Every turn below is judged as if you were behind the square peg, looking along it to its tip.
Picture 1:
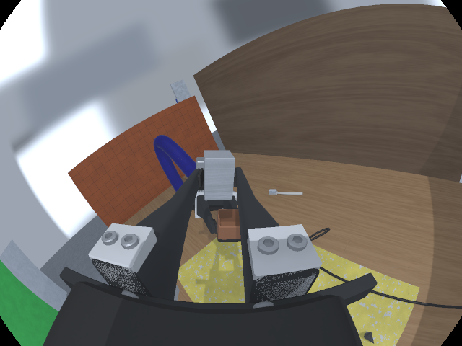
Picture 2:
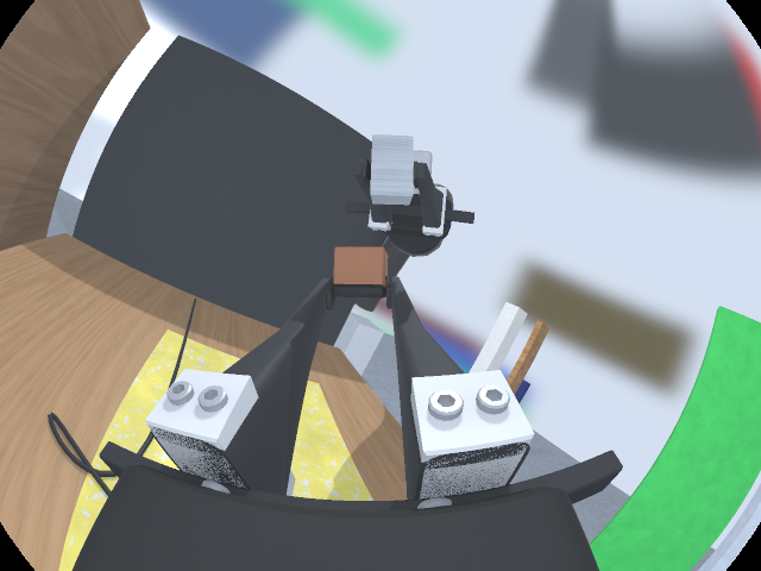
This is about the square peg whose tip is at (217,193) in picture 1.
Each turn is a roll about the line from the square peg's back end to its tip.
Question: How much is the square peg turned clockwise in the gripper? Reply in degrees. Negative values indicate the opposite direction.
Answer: -10
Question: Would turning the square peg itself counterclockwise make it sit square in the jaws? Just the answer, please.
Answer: No
